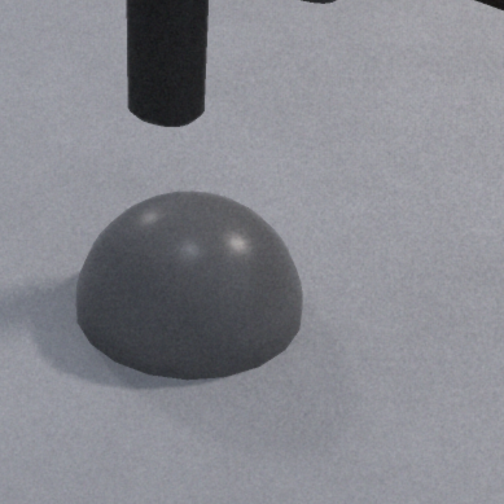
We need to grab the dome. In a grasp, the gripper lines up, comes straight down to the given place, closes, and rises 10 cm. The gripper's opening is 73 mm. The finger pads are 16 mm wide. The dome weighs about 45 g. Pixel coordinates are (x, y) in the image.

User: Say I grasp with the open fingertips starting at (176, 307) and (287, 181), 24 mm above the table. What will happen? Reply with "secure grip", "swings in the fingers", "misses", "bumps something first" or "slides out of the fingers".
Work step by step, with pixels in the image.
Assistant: Way in: clear.
The fingers overlap it by 8 mm from their tips.
They meet a corner or a slope.
That's too steep for friction to hold.
Answer: slides out of the fingers
